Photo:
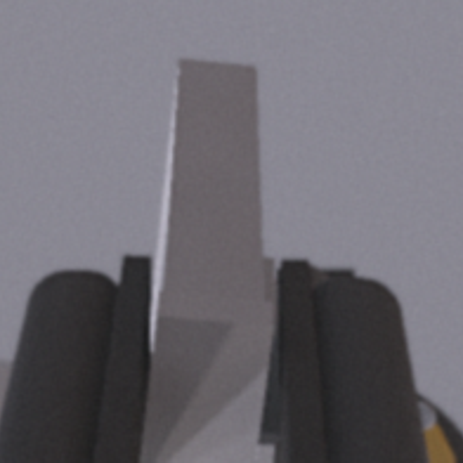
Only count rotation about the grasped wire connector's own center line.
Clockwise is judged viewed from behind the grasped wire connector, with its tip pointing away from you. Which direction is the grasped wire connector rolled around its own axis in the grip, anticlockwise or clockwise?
Clockwise
